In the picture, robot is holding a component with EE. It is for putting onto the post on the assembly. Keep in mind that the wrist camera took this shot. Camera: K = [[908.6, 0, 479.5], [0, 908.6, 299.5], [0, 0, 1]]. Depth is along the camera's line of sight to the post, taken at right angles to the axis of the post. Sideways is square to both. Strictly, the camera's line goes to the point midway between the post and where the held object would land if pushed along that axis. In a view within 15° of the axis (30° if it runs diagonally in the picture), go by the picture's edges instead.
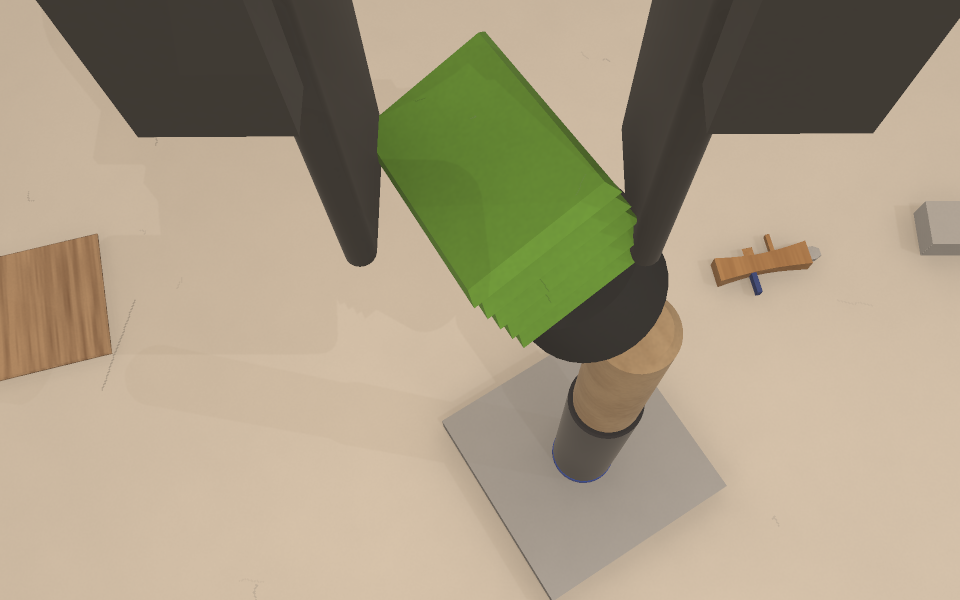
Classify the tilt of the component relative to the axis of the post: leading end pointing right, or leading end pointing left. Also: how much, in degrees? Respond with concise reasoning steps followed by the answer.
Leading end at [591, 288]
30 mm back along its center line: [527, 215]
If it were straight, that would be at [610, 214]
The difference has a component of 79.1 px left
At about 6.96 px/mm, that's 79.1 / 6.96 = 11.4 mm
Its rear end leans asin(11.4 / 30) = 22° that way, so its leading end points right
=> Right, 22 deg
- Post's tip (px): [639, 327]
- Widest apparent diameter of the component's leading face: 157 px
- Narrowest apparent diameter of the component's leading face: 138 px
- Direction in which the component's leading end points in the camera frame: [0.41, 0.34, 0.84]
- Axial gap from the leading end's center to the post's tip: 19.4 mm
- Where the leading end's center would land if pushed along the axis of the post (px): [581, 323]
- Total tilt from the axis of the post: 23 deg
